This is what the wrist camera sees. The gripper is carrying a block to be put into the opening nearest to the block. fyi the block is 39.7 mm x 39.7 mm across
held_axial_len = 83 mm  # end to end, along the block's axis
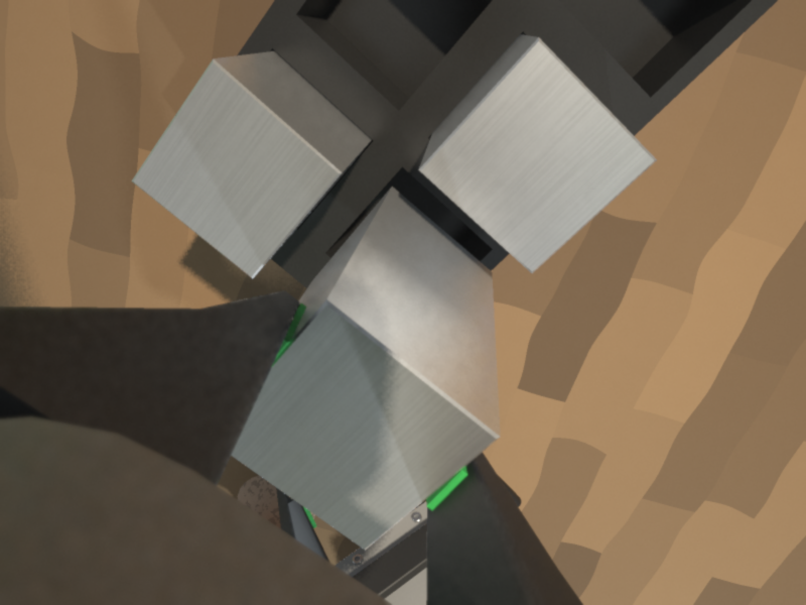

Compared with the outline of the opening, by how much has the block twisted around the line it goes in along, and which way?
Anticlockwise, 2°.

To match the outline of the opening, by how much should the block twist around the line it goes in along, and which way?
Clockwise, 2°.

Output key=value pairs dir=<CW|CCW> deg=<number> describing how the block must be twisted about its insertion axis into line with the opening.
dir=CW deg=2
